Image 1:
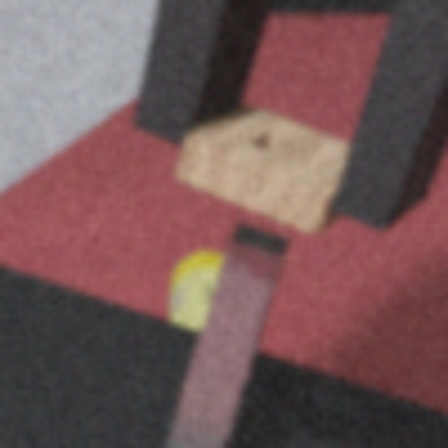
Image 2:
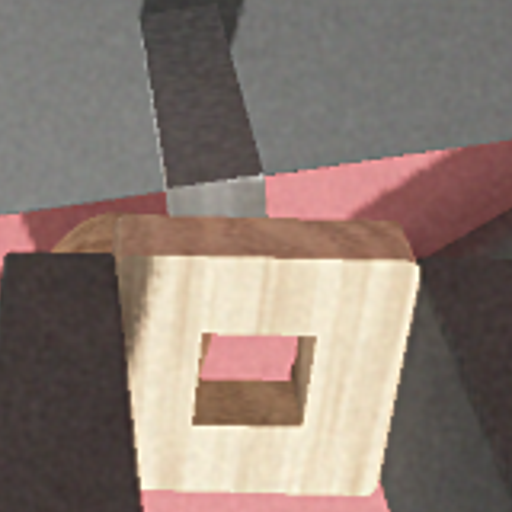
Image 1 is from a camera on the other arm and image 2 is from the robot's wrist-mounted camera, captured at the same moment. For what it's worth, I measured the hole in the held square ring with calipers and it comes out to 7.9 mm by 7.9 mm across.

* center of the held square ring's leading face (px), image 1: (274, 188)
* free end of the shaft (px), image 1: (260, 239)
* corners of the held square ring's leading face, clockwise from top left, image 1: (172, 179), (235, 143), (370, 198), (317, 237)
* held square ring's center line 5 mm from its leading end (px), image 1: (284, 153)
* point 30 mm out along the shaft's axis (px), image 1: (322, 29)
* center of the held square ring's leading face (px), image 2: (244, 335)
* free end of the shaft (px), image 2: (220, 223)
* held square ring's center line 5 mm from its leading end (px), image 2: (251, 374)
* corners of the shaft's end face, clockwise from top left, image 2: (167, 188), (264, 174), (271, 256), (178, 270)
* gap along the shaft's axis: 9.0 mm
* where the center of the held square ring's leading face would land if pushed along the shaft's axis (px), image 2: (230, 271)
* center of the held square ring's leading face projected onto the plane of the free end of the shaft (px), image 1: (256, 251)
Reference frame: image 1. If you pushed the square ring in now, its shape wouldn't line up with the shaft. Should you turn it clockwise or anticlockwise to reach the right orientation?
Turn it anticlockwise.
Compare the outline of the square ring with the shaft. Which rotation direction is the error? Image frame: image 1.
Clockwise
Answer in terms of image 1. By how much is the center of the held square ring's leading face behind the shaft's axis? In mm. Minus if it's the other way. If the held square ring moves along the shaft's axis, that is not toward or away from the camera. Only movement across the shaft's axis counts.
-4.4
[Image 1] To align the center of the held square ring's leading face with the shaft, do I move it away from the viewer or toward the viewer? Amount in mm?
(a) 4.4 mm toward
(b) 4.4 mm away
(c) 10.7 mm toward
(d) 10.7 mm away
b
